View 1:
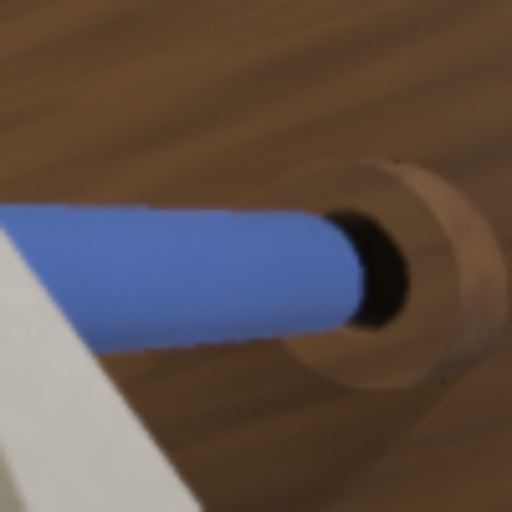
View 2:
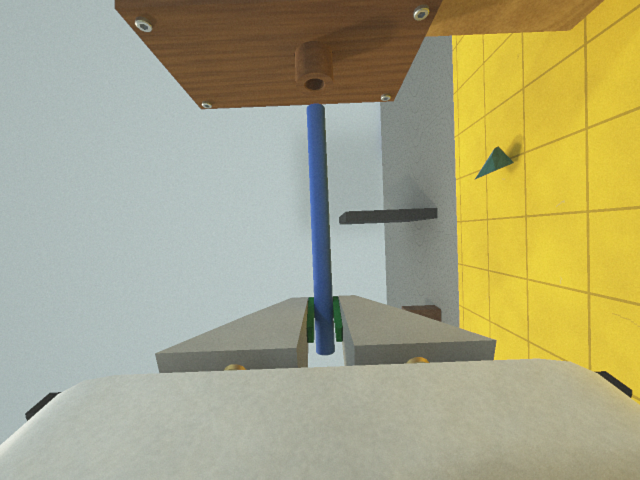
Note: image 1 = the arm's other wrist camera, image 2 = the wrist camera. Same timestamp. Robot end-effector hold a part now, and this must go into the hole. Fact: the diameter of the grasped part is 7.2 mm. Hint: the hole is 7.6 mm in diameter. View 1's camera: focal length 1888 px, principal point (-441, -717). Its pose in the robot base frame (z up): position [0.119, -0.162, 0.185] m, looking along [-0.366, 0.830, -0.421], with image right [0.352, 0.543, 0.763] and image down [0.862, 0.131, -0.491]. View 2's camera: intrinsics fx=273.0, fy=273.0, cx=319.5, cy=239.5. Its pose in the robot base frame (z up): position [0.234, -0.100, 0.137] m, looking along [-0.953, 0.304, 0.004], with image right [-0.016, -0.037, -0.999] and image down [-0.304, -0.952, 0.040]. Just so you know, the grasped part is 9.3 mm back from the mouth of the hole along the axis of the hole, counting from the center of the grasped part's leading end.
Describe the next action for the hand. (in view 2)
It's lined up and straight, so slide it straight in.
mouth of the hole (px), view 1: (351, 270)
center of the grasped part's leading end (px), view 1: (307, 271)
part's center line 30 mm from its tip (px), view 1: (128, 277)
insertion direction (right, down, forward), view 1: [0.62, 0.36, 0.70]
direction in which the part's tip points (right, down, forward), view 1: [0.62, 0.36, 0.70]
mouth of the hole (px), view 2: (314, 85)
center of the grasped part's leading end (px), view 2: (315, 108)
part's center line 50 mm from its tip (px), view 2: (320, 235)
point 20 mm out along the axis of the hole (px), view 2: (316, 135)
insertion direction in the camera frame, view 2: [-0.04, -1.00, 0.04]
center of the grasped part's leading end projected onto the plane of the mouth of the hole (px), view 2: (314, 85)
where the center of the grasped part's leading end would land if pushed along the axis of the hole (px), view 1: (351, 270)
